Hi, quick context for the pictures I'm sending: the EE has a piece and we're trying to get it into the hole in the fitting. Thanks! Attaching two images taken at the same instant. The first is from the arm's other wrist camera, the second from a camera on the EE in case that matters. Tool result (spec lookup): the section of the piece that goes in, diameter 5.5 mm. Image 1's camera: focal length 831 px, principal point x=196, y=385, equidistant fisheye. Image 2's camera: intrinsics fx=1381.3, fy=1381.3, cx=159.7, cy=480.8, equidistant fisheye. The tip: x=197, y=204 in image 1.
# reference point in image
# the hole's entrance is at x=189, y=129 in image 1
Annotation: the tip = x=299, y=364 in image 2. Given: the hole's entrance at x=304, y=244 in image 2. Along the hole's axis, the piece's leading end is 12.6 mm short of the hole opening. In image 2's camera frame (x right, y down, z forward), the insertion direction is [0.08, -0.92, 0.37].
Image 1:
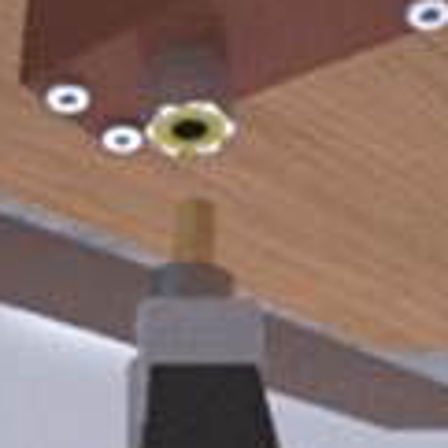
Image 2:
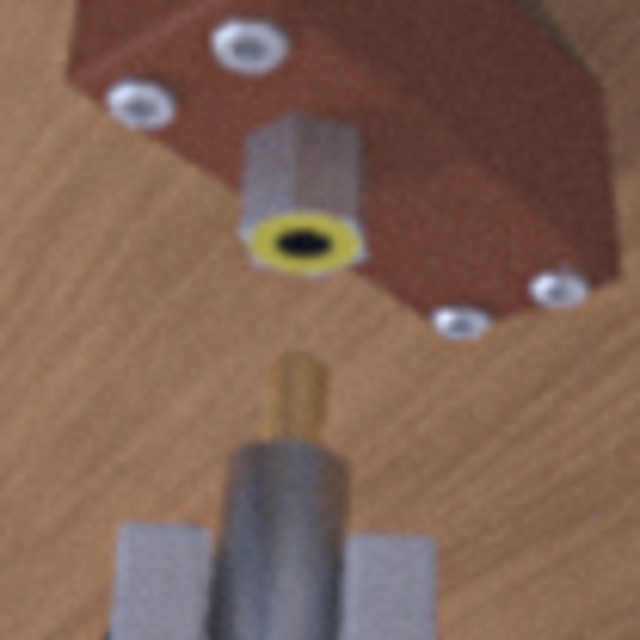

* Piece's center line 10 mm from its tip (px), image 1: x=193, y=271
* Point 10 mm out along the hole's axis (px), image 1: x=192, y=188
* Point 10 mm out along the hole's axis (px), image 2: x=301, y=336
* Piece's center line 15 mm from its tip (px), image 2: x=284, y=511
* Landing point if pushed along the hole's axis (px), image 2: x=303, y=247
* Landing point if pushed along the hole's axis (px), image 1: x=193, y=130
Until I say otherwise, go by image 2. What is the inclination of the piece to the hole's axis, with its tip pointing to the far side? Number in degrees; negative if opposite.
5
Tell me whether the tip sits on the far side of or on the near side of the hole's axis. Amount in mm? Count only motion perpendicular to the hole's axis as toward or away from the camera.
0.6 mm to the far side
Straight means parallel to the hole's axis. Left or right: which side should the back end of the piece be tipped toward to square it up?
Right
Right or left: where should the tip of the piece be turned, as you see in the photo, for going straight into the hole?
left
